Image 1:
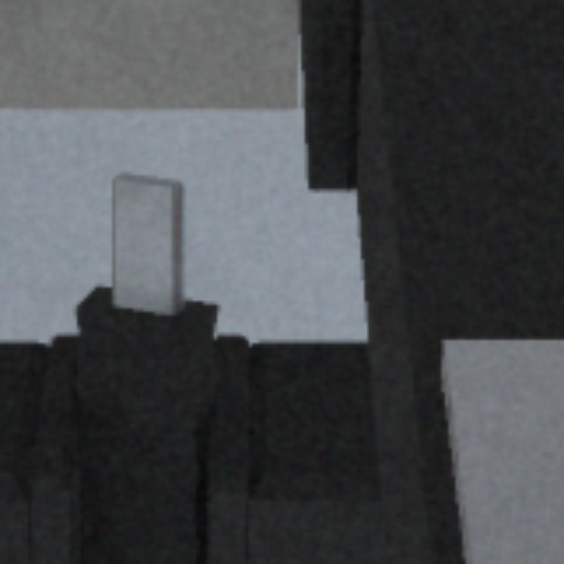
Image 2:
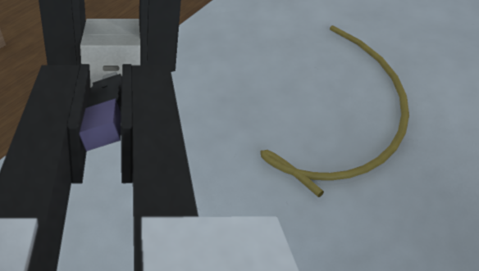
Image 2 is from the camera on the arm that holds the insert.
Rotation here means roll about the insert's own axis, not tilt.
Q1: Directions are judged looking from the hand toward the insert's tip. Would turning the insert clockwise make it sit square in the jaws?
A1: yes
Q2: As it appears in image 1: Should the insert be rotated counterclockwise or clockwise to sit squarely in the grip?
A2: counterclockwise
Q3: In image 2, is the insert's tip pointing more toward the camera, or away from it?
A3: away
